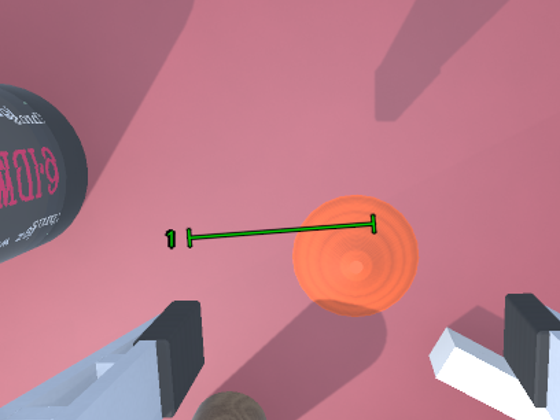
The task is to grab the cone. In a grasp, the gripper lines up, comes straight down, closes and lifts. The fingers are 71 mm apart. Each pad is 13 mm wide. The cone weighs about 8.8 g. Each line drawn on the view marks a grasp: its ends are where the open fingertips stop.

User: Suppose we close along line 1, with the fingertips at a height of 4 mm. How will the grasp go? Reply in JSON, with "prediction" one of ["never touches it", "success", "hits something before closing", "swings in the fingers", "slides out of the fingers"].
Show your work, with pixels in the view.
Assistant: Open fingertips: (189, 237) and (373, 223)
Way in: a finger hits the cone at (377, 244).
Answer: {"prediction": "hits something before closing"}
